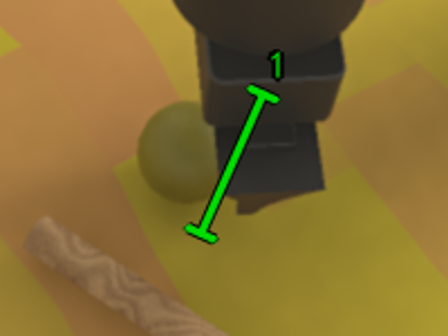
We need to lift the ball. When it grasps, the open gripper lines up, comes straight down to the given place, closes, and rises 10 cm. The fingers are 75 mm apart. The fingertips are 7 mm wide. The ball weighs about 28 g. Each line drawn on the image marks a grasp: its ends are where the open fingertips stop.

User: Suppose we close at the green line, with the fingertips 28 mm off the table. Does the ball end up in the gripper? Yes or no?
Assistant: No
